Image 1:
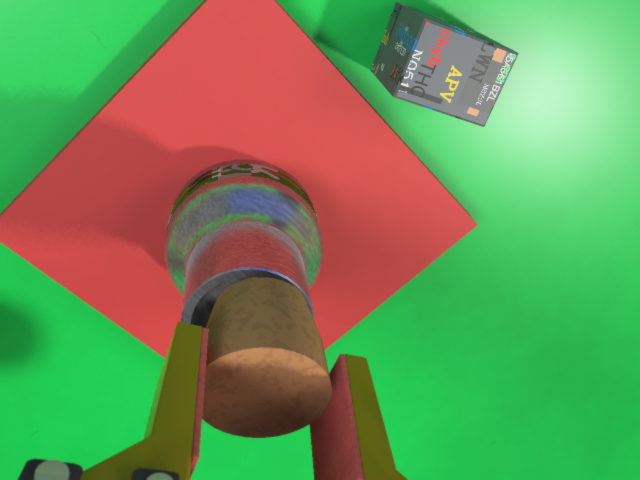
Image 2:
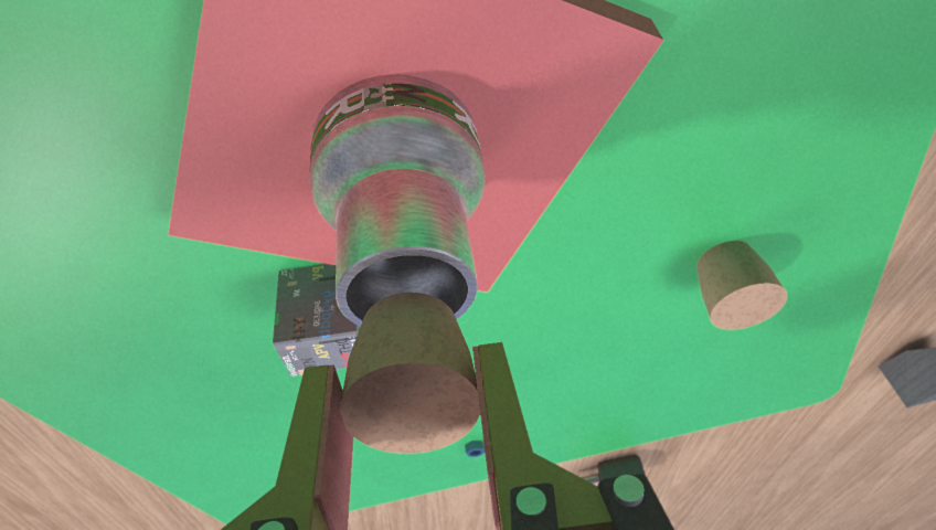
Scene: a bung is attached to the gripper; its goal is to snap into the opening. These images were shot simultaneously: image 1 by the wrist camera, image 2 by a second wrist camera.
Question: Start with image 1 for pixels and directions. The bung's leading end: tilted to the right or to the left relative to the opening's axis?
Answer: right

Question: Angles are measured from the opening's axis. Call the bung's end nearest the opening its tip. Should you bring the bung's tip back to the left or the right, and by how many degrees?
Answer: The left, 2.3°

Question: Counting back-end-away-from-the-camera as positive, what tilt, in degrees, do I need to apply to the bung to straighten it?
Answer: -10.6 degrees

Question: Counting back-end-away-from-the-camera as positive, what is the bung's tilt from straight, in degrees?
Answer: 10.6 degrees

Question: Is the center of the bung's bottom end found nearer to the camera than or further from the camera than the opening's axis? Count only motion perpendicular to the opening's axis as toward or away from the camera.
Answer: nearer

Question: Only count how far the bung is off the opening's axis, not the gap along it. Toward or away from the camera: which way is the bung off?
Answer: Toward the camera
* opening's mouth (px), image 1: (248, 326)
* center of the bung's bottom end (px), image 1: (260, 312)
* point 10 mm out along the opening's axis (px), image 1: (249, 351)
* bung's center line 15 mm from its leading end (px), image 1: (261, 362)
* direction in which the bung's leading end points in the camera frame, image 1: [-0.08, -0.62, 0.78]
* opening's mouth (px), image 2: (407, 295)
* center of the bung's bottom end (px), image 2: (409, 327)
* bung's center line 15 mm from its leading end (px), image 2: (410, 377)
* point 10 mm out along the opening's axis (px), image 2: (410, 332)
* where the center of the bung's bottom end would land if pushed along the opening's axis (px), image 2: (408, 313)
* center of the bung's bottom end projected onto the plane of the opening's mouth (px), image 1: (260, 303)
